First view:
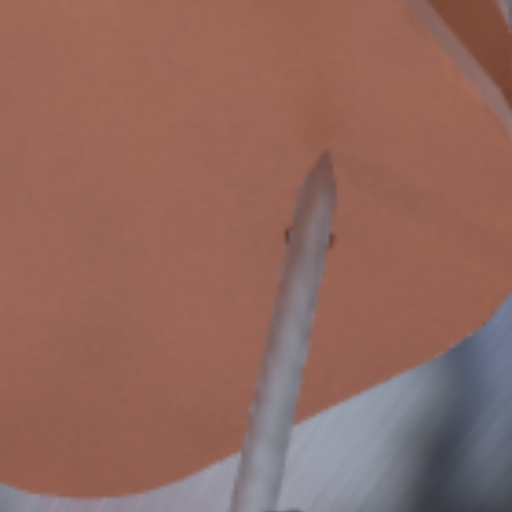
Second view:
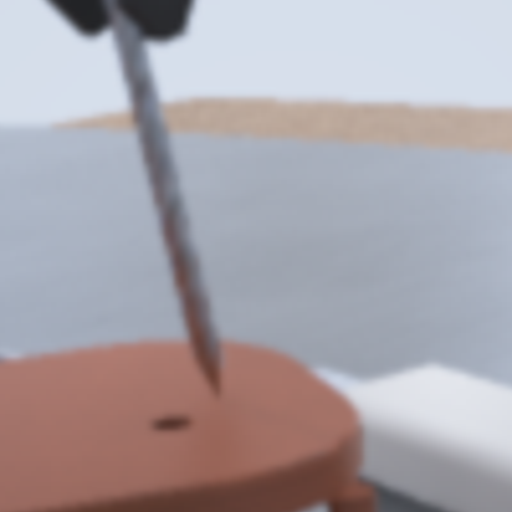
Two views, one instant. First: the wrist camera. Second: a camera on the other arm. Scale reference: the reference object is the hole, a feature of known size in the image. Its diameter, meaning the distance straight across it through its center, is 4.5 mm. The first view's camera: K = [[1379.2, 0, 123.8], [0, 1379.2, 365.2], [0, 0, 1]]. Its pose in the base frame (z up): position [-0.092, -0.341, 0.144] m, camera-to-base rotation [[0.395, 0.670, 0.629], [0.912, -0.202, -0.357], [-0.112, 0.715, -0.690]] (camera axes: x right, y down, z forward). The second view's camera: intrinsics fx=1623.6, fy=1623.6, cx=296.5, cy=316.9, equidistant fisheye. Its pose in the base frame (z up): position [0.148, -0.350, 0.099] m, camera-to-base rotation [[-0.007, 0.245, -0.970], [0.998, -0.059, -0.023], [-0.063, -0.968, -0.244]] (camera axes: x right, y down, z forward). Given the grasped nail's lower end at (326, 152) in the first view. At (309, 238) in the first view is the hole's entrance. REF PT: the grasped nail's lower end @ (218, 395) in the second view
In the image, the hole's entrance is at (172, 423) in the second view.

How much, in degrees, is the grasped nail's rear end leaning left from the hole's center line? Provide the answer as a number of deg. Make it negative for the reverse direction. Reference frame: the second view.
9
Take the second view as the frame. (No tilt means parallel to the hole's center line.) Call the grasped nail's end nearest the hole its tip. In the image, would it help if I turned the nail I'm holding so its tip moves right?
No
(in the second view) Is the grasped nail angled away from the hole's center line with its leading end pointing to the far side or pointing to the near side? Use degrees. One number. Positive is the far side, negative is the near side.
3
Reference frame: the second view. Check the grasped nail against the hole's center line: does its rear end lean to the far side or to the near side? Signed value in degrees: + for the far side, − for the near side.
-3
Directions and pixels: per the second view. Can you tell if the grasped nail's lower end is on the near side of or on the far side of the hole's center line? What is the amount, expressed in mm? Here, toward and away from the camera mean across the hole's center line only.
8.3 mm to the far side
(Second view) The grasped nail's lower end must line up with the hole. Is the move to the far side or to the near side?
near side
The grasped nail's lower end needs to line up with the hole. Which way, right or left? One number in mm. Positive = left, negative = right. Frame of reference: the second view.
5.2
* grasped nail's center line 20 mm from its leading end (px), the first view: (289, 331)
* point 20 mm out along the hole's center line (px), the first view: (304, 400)
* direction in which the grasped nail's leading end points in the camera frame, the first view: [0.23, -0.78, 0.59]
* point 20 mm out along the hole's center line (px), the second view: (156, 237)
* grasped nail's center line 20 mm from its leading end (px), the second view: (174, 223)
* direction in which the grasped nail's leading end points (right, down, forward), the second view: [0.22, 0.93, 0.29]
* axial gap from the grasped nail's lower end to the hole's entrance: 0.2 mm
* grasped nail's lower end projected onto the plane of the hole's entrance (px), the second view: (218, 396)
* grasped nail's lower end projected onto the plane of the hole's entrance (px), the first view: (326, 151)
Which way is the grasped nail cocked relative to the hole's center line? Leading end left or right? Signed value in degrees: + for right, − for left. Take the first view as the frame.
7
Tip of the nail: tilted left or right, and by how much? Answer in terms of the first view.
Right by 7°
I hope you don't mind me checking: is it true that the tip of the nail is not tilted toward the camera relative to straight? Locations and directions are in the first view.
No
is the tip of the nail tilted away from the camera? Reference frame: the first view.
no
